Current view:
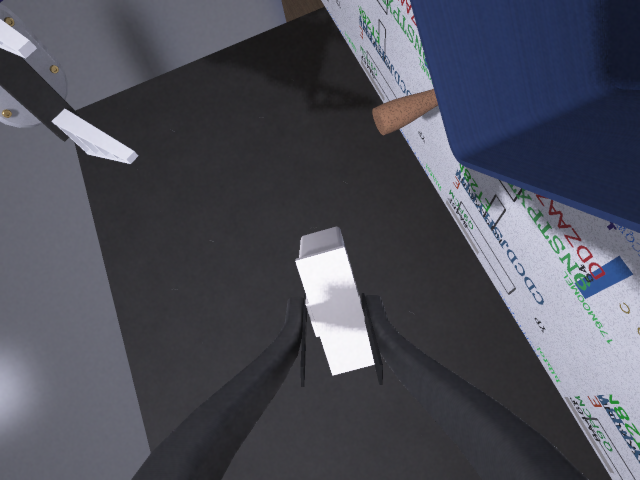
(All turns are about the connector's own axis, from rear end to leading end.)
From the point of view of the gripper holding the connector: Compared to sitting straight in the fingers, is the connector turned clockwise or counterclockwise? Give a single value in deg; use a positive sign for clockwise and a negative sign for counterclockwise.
-15
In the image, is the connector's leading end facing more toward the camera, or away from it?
Away
